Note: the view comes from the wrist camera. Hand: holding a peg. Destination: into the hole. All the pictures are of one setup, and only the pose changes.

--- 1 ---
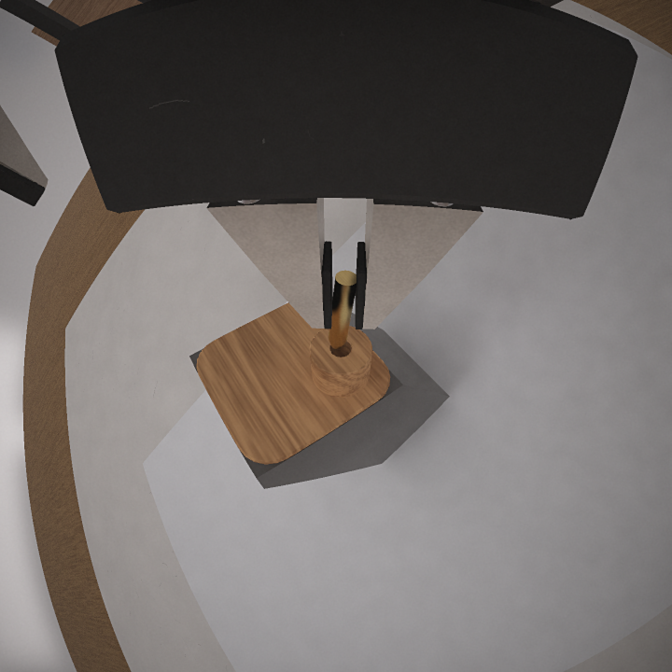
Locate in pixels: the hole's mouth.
(340, 347)
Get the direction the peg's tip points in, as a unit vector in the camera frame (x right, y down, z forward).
[-0.09, 0.62, 0.78]

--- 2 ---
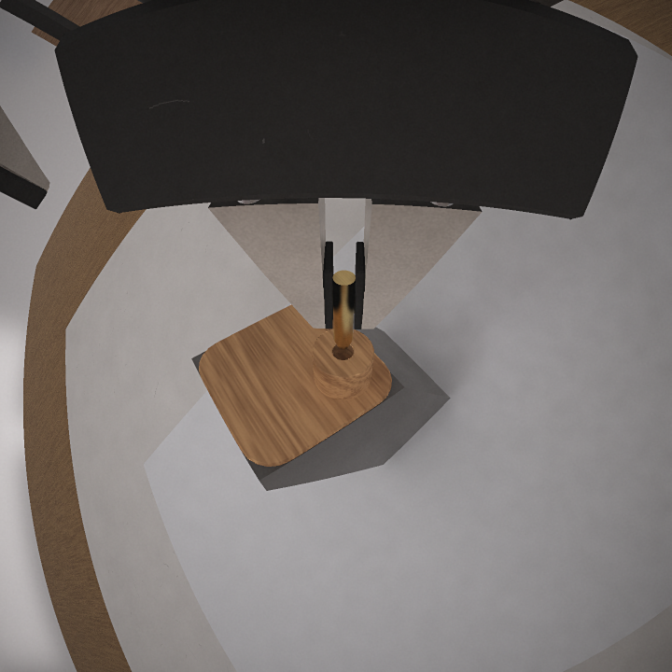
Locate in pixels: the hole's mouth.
(343, 351)
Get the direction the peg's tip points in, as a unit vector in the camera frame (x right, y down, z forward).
[0.01, 0.63, 0.78]

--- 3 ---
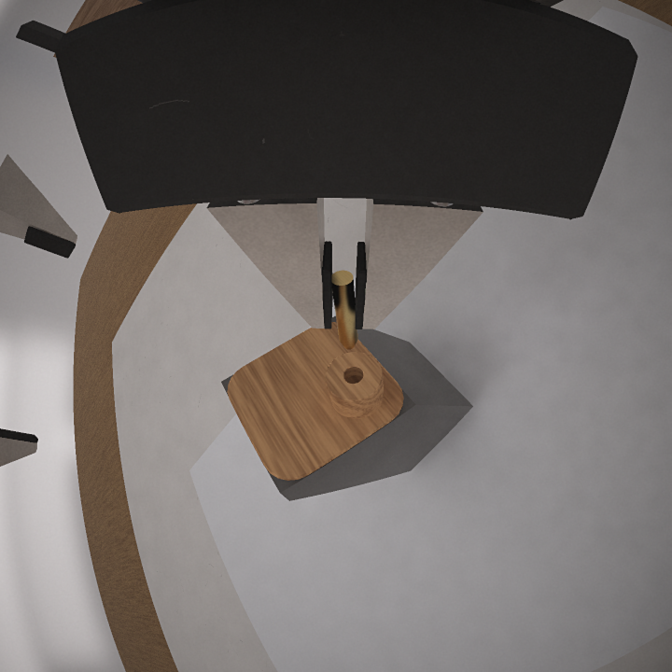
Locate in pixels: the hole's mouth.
(353, 374)
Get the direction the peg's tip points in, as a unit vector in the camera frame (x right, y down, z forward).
[0.09, 0.62, 0.78]

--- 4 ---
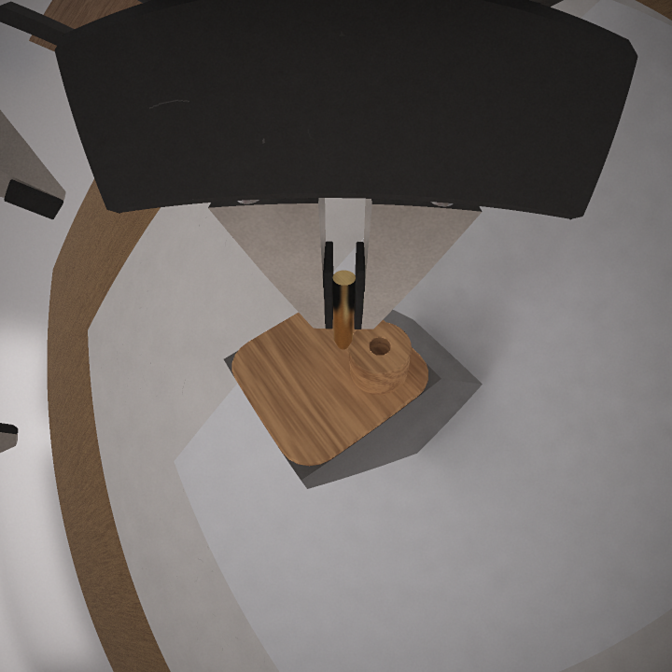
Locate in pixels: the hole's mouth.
(379, 345)
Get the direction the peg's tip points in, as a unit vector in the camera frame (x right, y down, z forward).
[0.01, 0.63, 0.78]

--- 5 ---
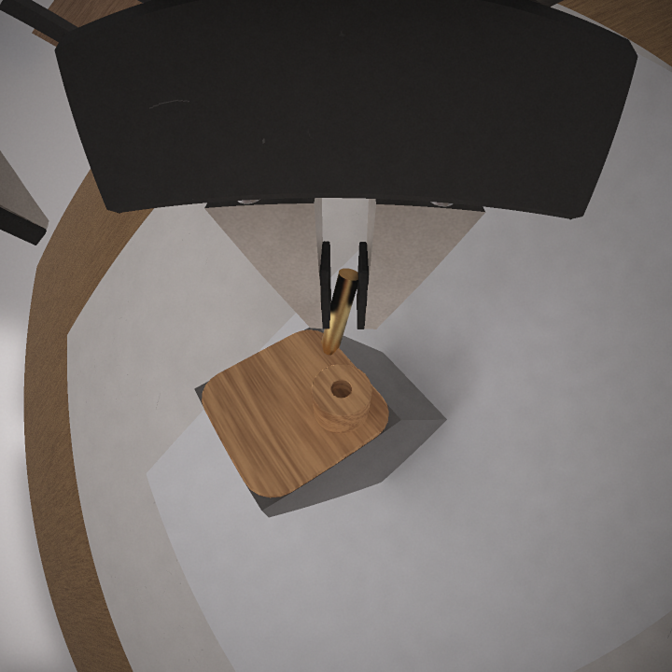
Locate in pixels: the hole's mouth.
(341, 388)
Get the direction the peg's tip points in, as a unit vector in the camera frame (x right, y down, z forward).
[-0.20, 0.73, 0.65]

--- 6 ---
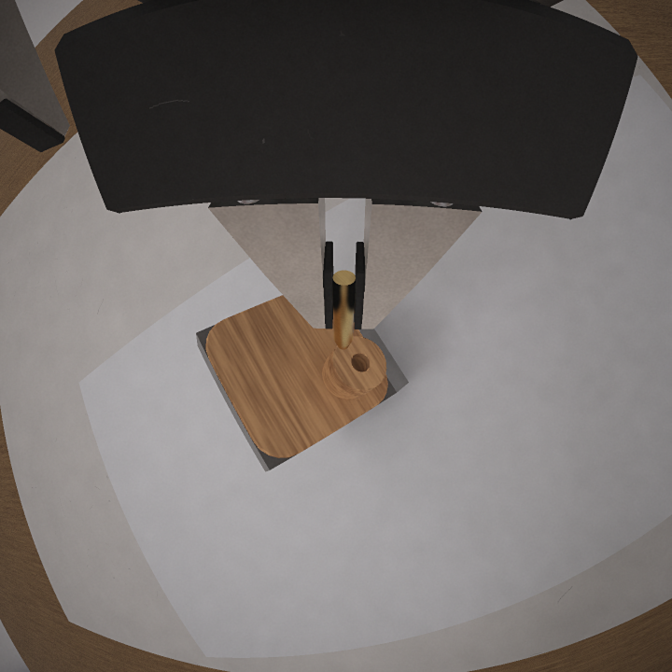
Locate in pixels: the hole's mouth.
(360, 362)
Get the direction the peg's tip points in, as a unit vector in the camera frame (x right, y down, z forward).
[0.01, 0.63, 0.78]

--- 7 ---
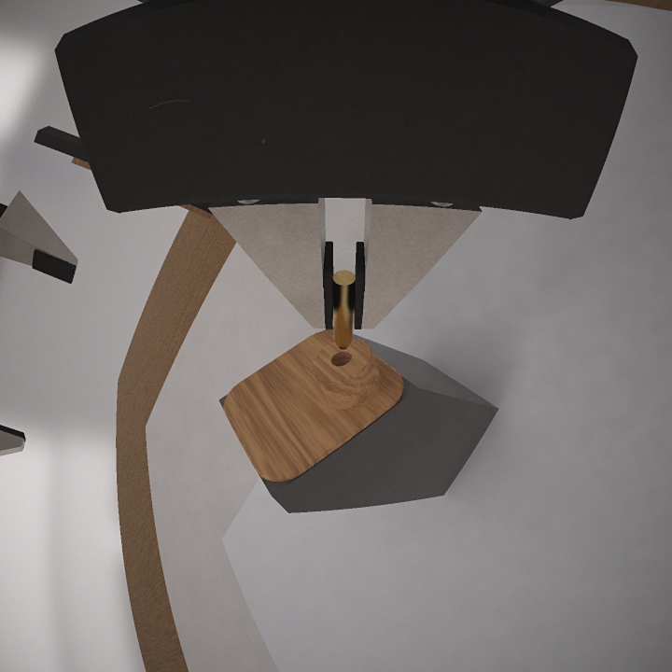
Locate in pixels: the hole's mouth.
(341, 358)
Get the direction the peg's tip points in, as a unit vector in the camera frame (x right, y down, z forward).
[0.01, 0.63, 0.78]

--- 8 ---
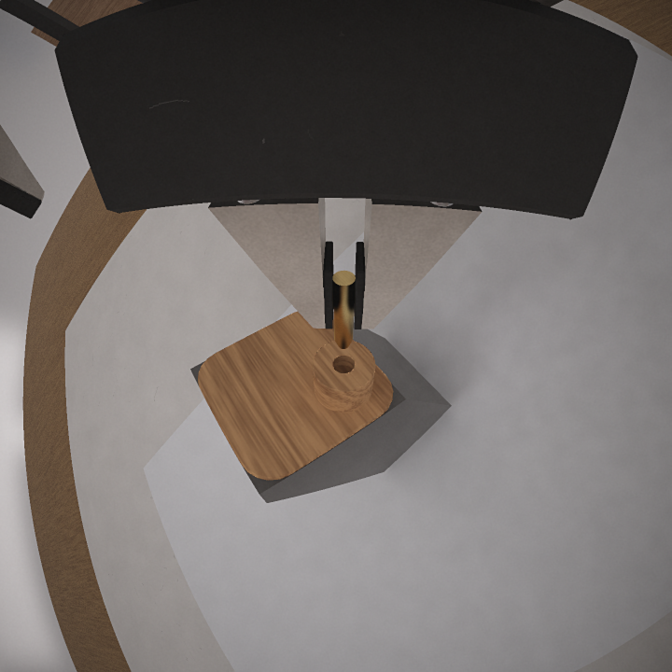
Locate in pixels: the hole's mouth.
(343, 363)
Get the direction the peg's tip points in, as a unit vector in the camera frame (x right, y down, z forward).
[0.01, 0.62, 0.78]
